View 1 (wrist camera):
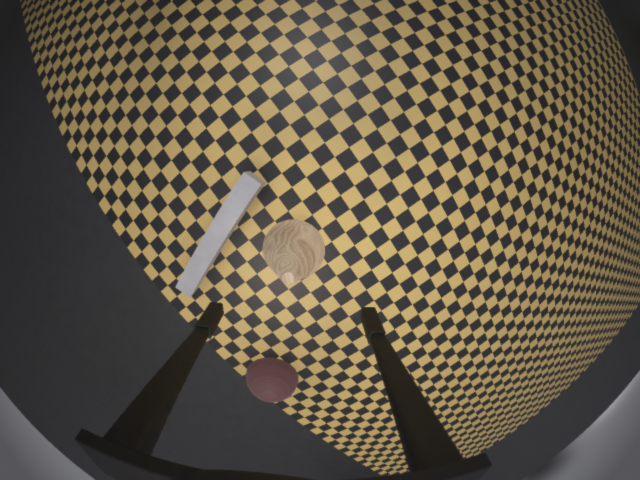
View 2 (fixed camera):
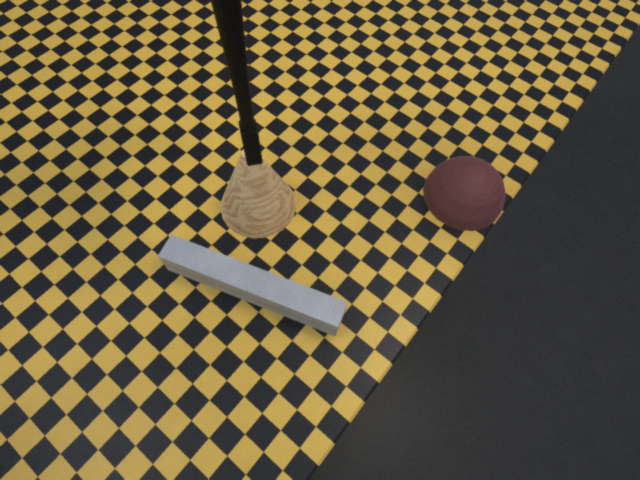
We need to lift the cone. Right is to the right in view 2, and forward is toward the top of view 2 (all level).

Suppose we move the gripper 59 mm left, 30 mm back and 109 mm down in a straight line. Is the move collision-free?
No
